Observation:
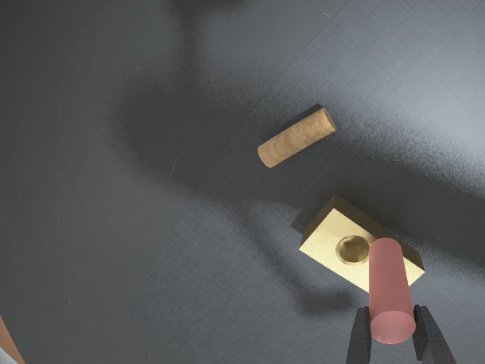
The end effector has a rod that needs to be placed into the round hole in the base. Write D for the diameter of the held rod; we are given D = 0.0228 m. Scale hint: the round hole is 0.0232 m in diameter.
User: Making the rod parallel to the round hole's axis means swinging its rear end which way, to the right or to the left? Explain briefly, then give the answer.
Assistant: Tip at (385, 252)
50 mm back along its center line: (389, 297)
If it were straight, that would be at (393, 302)
The difference has a component of 3.3 px to the left
At about 1.81 px/mm, that's 3.3 / 1.81 = 1.8 mm
Its rear end leans asin(1.8 / 50) = 2° that way, so its tip points to the right
Answer: Right
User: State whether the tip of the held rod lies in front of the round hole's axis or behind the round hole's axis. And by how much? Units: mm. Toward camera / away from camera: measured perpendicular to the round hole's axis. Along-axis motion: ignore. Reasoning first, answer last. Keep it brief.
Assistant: Tip at (385, 252), round hole at (354, 251)
Gap along the axis ≈ 10.5 mm
Pushed straight in, it lands at (383, 244)
Its miss has a component of 4.3 px toward the viewer
Scale that way ≈ 1.16 px/mm
Offset = 4.3 / 1.16 = 3.7 mm
Answer: In front, 3.7 mm
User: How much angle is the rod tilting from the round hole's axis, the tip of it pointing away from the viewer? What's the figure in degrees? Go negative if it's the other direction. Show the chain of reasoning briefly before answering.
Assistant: Tip at (385, 252)
50 mm back along its center line: (389, 297)
If it were straight, that would be at (393, 302)
The difference has a component of 5.0 px toward the viewer
At about 1.31 px/mm, that's 5.0 / 1.31 = 3.8 mm
Its rear end leans asin(3.8 / 50) = 4° that way, so its tip points away from the viewer
Answer: 4
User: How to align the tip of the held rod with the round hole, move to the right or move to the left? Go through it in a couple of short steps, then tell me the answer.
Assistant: Tip at (385, 252), round hole at (354, 251)
Gap along the axis ≈ 10.5 mm
Pushed straight in, it lands at (383, 244)
Its miss has a component of 30.4 px to the right
Scale that way ≈ 1.39 px/mm
Offset = 30.4 / 1.39 = 21.9 mm
Answer: Left
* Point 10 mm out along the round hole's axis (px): (354, 259)
